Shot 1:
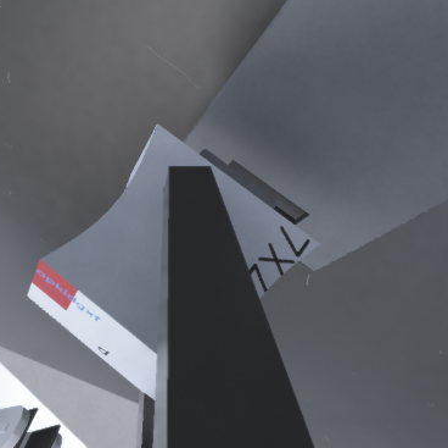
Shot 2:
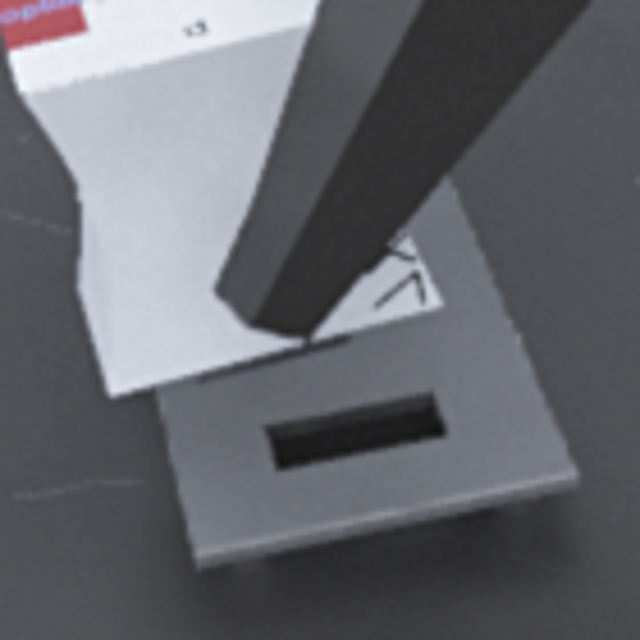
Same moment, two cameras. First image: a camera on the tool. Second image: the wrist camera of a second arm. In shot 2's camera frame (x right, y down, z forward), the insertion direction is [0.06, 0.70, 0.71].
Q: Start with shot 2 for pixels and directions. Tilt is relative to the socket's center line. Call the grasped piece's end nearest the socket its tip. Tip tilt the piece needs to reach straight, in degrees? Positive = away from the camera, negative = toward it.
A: +2°
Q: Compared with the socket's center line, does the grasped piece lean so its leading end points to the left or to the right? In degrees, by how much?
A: Right, 3 degrees
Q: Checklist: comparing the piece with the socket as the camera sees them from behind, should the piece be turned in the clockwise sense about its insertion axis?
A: Yes
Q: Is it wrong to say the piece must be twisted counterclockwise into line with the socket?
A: Yes
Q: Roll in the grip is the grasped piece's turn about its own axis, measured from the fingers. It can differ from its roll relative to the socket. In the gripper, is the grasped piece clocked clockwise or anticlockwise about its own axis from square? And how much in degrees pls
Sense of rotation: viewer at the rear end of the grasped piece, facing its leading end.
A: Clockwise, 11 degrees
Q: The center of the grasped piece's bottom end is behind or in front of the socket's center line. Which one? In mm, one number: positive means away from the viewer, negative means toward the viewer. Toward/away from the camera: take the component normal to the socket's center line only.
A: +7
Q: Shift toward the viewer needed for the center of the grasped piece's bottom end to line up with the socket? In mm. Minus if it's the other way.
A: +7
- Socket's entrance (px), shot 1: (263, 194)
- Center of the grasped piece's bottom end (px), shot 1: (235, 181)
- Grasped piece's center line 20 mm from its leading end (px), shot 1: (177, 259)
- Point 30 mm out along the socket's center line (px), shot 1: (186, 314)
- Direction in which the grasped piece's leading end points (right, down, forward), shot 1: [0.61, -0.66, 0.45]
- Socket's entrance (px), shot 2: (355, 431)
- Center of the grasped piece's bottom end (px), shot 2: (268, 348)
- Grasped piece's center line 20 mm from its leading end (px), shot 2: (230, 180)
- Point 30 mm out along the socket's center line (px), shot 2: (322, 180)
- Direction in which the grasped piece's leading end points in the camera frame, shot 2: [0.12, 0.71, 0.69]
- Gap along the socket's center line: 6 mm
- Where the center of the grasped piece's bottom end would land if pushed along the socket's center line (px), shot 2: (276, 396)
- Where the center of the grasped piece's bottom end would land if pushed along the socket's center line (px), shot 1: (251, 157)
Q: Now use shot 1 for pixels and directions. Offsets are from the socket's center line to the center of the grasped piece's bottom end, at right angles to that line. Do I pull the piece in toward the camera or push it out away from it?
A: Push it out away from the camera, 9 mm.
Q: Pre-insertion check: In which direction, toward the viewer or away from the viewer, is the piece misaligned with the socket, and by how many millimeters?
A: Toward the viewer, 9 mm
